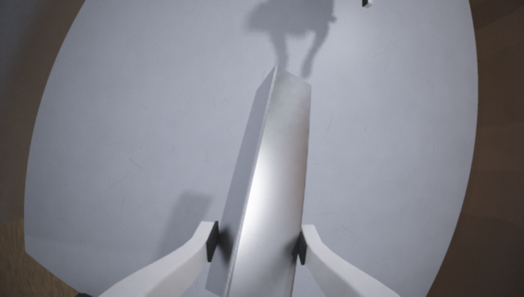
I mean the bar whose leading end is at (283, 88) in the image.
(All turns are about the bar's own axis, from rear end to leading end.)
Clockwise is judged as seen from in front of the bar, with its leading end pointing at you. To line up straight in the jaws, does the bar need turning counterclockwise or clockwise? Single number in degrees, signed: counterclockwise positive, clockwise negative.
-26
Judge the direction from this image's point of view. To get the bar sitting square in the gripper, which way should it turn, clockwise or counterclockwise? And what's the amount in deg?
counterclockwise, 26°
